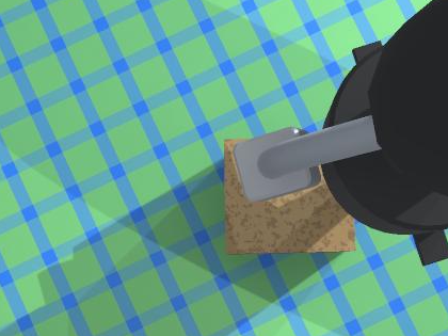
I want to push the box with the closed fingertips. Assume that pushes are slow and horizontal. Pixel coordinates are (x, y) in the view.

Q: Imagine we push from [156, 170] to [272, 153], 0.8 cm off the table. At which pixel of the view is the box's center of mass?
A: [287, 199]

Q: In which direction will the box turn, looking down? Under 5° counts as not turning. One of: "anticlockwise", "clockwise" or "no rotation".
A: clockwise
